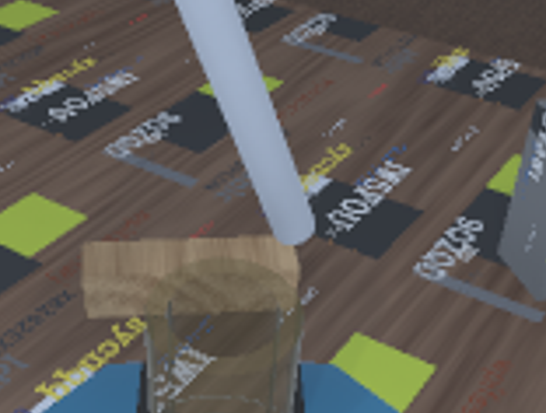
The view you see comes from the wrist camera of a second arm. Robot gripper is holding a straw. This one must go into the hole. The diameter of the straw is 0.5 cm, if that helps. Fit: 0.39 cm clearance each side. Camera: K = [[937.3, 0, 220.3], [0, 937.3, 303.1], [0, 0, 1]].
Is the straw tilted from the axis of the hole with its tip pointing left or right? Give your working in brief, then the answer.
Tip at (294, 228)
20 mm back along its center line: (245, 102)
If it were straight, that would be at (310, 83)
The difference has a component of 63.7 px left
At about 9.82 px/mm, that's 63.7 / 9.82 = 6.5 mm
Its rear end leans asin(6.5 / 20) = 19° that way, so its tip points right
=> right
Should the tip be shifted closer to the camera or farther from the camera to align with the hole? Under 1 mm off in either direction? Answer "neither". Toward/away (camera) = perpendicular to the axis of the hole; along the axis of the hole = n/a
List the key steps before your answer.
Tip at (294, 228), hole at (224, 313)
Gap along the axis ≈ 2.8 mm
Pushed straight in, it lands at (292, 245)
Its miss has a component of 72.6 px farther from the camera
Scale that way ≈ 6.14 px/mm
Offset = 72.6 / 6.14 = 11.8 mm
=> closer
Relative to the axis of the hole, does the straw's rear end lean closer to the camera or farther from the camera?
closer
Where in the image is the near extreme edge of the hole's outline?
(219, 357)
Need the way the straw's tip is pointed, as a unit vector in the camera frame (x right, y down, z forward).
[0.31, 0.58, 0.76]
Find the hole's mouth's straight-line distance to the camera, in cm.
10.5 cm
